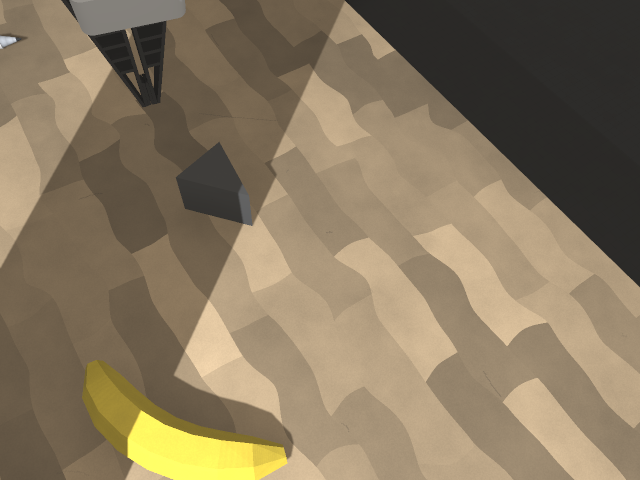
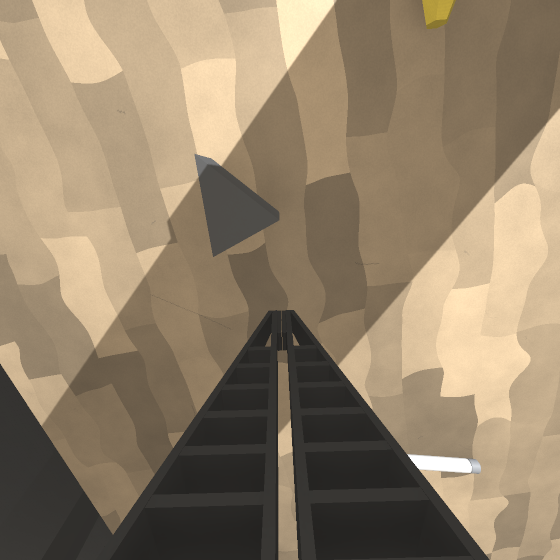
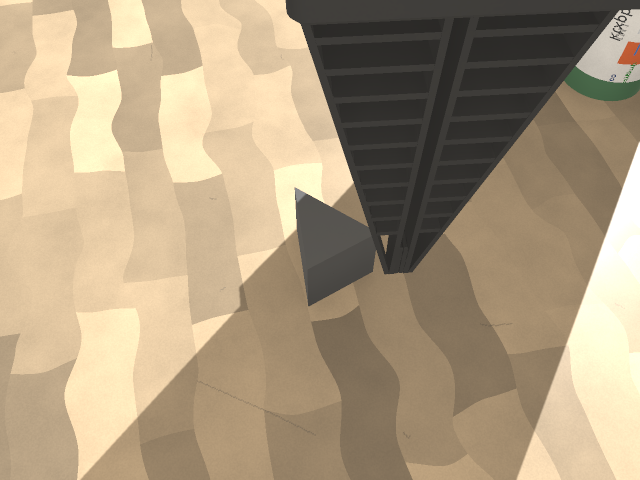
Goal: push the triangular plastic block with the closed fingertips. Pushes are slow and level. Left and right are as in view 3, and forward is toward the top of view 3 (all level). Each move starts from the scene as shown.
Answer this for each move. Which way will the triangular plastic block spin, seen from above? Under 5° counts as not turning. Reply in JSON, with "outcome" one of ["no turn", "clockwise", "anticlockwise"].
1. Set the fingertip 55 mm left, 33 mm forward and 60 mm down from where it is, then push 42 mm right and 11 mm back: {"outcome": "anticlockwise"}
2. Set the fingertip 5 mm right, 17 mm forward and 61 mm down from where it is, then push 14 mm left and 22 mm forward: {"outcome": "anticlockwise"}
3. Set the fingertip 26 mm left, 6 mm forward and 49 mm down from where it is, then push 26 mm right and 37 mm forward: {"outcome": "anticlockwise"}
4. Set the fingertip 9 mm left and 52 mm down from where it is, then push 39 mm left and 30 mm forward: {"outcome": "clockwise"}
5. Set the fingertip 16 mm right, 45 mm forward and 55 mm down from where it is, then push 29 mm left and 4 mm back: {"outcome": "clockwise"}
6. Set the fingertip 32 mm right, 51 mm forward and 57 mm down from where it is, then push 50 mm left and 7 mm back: {"outcome": "clockwise"}
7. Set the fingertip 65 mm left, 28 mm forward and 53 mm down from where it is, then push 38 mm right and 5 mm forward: {"outcome": "anticlockwise"}
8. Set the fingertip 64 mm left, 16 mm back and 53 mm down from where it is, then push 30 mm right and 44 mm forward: {"outcome": "anticlockwise"}
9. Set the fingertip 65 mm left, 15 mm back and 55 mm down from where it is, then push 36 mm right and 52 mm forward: {"outcome": "anticlockwise"}
